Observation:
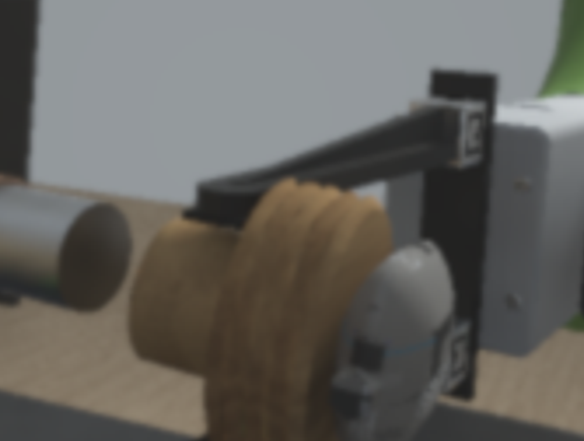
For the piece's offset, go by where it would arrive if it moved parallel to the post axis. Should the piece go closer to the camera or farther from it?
Closer
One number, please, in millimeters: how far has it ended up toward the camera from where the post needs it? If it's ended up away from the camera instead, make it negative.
-10.5 mm
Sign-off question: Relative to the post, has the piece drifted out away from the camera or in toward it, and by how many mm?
Out away from the camera, 10.5 mm
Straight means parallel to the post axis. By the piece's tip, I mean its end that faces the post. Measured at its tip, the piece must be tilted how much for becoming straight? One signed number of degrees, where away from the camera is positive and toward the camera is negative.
+11°
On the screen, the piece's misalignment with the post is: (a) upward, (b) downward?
(b) downward
